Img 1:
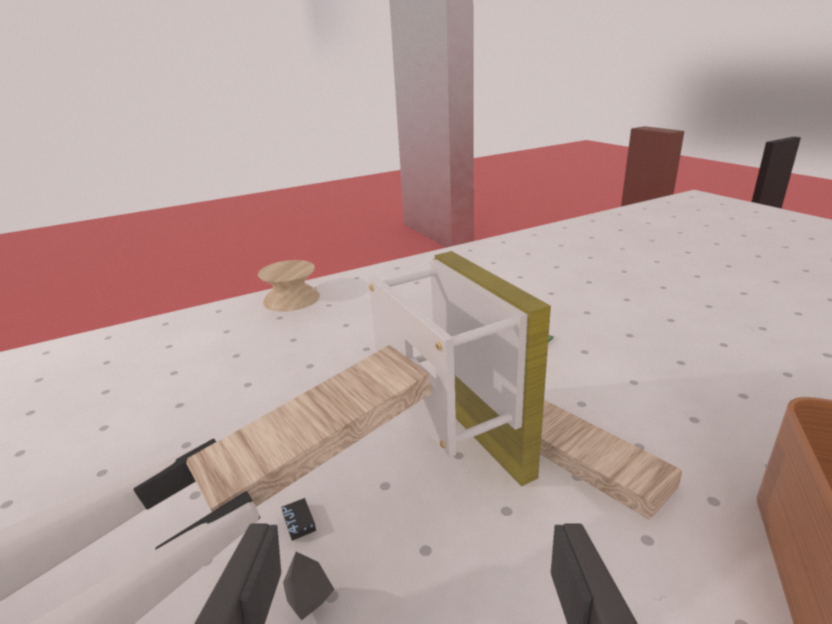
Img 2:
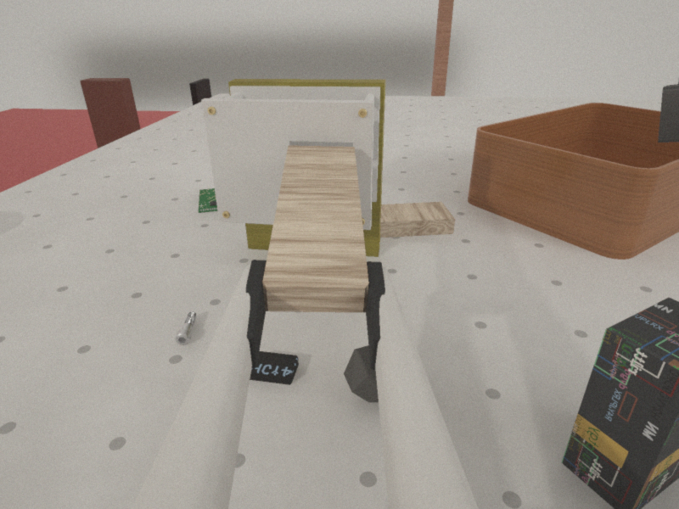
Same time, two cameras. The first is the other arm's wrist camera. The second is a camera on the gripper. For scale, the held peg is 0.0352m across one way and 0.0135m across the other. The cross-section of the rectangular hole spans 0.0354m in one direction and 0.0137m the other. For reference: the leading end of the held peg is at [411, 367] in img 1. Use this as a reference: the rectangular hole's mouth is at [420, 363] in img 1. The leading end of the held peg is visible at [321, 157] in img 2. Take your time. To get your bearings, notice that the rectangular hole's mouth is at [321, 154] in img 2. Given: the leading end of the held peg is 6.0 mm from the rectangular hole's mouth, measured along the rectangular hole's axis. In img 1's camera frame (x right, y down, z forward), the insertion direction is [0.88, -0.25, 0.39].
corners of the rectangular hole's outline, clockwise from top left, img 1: [404, 338], [435, 367], [436, 390], [406, 359]
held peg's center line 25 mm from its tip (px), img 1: [373, 390]
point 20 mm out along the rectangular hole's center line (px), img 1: [386, 374]
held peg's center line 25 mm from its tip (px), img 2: [320, 178]
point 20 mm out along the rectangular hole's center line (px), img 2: [314, 165]
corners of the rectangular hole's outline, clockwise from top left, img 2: [289, 140], [353, 142], [352, 167], [290, 165]
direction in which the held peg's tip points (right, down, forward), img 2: [0.00, -0.59, 0.81]
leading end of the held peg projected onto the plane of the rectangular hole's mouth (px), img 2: [323, 153]
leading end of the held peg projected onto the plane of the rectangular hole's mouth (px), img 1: [421, 364]

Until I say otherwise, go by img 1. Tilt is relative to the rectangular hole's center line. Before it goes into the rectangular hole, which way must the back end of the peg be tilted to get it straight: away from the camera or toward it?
The back end must be tilted 3° away from the camera.

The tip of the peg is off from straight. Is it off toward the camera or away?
away

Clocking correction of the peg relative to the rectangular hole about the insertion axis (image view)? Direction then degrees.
CCW 3 deg

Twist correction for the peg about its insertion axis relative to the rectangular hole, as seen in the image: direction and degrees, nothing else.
counterclockwise 3°

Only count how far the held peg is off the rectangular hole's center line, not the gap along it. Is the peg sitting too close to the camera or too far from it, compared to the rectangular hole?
Too close

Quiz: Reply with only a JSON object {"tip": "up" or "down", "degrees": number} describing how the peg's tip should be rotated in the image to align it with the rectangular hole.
{"tip": "down", "degrees": 12}
